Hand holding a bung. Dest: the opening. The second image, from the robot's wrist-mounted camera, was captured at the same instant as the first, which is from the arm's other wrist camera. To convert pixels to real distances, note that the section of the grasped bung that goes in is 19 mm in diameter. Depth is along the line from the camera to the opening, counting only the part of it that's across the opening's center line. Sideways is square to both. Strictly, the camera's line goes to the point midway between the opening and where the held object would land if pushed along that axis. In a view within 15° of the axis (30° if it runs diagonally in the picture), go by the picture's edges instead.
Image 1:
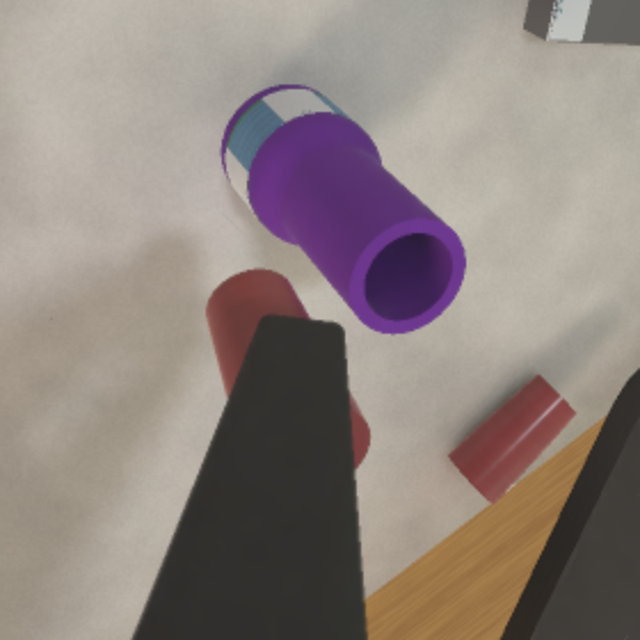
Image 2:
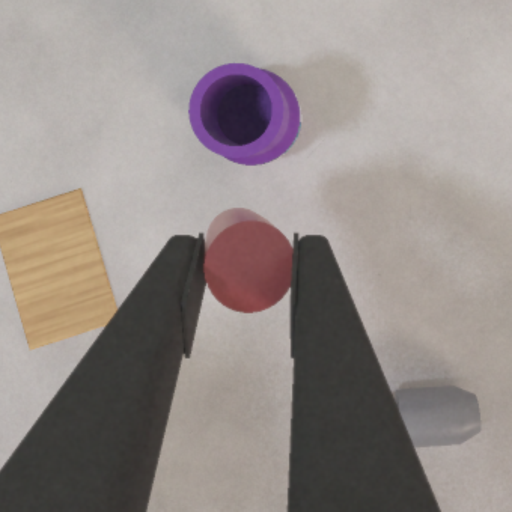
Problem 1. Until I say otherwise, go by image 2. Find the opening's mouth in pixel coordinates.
(236, 110)
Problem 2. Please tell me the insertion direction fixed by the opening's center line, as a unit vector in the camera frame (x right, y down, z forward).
[0.00, 0.08, 1.00]
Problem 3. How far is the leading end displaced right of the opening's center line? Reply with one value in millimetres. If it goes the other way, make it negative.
1.0
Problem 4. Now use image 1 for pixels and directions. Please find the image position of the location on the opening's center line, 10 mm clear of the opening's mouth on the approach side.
(431, 301)
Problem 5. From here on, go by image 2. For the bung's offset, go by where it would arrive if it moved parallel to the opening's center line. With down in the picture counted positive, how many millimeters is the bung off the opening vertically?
34.3 mm
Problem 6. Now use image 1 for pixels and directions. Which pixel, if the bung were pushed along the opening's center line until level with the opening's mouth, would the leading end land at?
(245, 297)
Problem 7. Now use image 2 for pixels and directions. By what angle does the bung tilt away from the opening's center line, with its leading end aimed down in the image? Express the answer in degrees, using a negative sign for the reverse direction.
-2.6
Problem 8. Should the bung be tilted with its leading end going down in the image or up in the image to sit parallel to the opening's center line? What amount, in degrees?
down, 2.6°
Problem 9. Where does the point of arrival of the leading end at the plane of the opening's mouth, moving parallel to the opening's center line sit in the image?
(238, 237)
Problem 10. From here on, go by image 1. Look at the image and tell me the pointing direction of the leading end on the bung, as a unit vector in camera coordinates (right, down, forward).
[-0.35, -0.53, 0.77]
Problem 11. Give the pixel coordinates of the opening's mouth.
(409, 277)
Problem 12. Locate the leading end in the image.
(250, 305)
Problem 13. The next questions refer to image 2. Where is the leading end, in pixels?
(237, 239)
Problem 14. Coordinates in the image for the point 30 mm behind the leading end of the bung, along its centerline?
(247, 260)
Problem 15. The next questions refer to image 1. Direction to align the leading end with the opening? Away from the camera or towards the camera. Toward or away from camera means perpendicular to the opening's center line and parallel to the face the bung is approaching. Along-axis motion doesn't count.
away
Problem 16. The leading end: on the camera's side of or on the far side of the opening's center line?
camera's side
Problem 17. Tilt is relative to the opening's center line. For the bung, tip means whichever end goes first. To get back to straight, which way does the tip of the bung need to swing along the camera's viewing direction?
Away from the camera
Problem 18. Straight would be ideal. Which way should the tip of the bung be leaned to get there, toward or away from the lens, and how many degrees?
Away from the lens, 6.0°
